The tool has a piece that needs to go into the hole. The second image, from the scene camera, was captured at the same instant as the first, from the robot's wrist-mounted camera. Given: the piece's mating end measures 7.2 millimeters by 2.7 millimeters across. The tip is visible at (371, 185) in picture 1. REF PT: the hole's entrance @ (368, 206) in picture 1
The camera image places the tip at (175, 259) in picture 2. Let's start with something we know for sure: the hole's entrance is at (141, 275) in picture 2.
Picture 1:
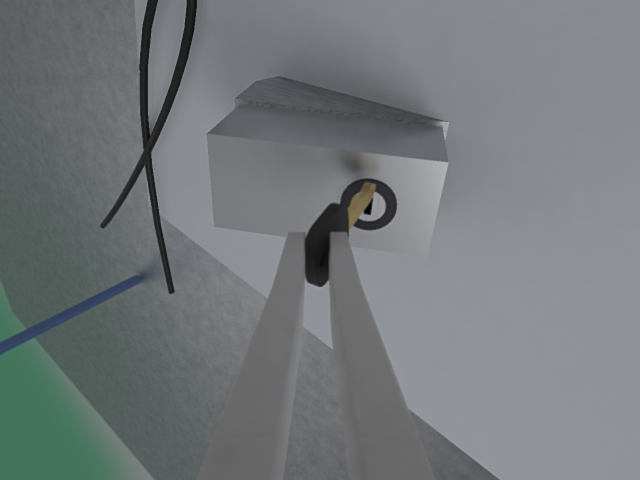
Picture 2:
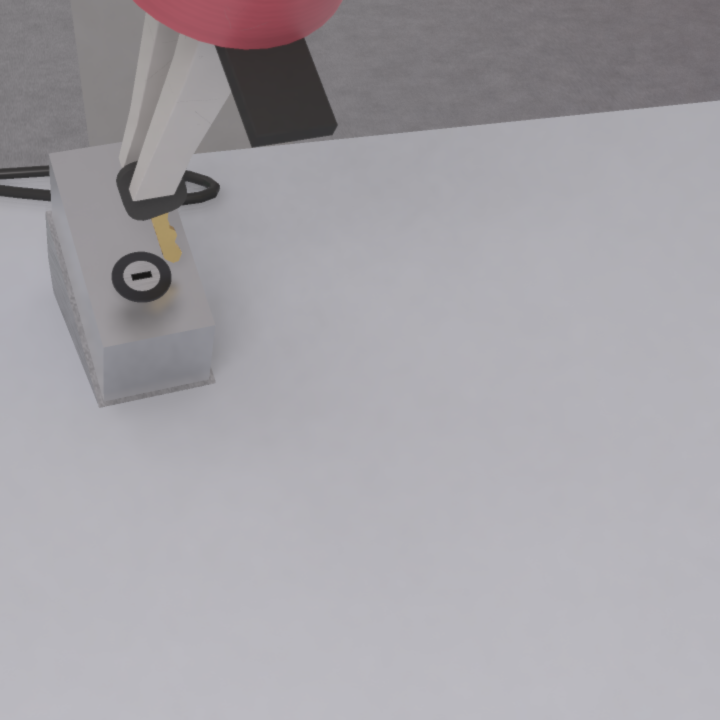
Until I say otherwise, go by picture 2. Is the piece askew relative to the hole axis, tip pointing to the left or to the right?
right
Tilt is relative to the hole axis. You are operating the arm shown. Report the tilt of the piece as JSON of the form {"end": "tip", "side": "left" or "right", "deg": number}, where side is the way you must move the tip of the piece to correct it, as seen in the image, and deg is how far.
{"end": "tip", "side": "left", "deg": 16}
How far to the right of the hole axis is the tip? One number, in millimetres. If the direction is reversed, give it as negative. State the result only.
11.8
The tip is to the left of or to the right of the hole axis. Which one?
right
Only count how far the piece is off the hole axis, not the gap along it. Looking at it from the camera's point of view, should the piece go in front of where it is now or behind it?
front
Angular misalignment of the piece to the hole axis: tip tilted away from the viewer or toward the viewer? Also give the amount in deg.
toward, 14°
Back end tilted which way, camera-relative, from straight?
Away from the camera.
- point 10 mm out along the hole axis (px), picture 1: (365, 218)
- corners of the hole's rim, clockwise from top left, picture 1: (365, 196), (373, 197), (370, 215), (363, 214)
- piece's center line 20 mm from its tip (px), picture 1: (347, 218)
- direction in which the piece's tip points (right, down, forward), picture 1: [0.48, -0.61, 0.63]
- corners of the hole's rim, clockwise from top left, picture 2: (130, 274), (150, 270), (152, 277), (132, 281)
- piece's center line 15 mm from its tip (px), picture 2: (165, 228)
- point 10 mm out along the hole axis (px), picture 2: (142, 260)
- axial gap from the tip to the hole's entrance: 7.2 mm
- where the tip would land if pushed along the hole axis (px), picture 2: (174, 270)
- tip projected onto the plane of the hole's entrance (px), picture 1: (373, 177)
